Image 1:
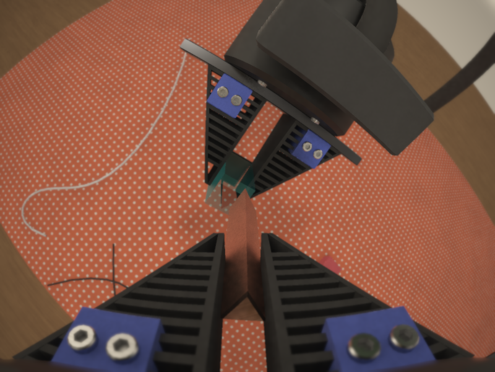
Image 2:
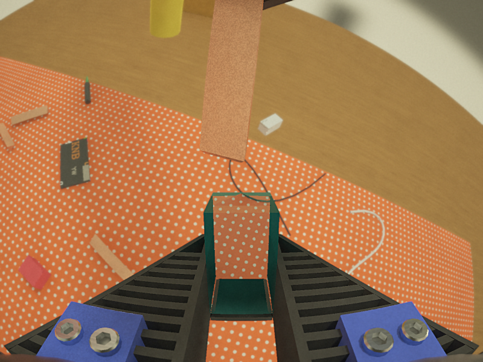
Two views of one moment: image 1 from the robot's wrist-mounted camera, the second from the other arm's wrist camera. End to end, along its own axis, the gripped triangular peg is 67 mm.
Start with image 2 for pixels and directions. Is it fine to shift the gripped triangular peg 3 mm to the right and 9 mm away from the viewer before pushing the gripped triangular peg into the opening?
No. Tilt the gripped triangular peg's back end 6° to the left and 7° away from the viewer, pivoting on its leading end. Twist it 33° anticlockwise, as seen from its back end. Then make that move, and slide it straight in.
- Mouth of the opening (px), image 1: (229, 196)
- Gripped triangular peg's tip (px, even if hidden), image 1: (243, 202)
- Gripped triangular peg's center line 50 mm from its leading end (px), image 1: (244, 271)
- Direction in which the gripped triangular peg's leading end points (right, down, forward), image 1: [-0.02, -0.36, 0.93]
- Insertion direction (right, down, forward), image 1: [-0.04, -0.51, 0.86]
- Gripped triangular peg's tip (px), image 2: (229, 156)
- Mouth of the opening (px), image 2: (241, 201)
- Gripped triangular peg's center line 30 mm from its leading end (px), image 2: (243, 31)
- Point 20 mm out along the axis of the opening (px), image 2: (241, 129)
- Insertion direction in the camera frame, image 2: [0.00, 0.98, 0.19]
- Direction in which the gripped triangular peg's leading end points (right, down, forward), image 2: [-0.11, 0.94, 0.31]
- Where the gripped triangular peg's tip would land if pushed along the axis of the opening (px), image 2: (230, 210)
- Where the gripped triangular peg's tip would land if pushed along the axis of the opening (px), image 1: (242, 187)
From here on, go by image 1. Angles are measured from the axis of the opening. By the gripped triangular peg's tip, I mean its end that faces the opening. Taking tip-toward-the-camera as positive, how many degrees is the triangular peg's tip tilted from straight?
-9 degrees
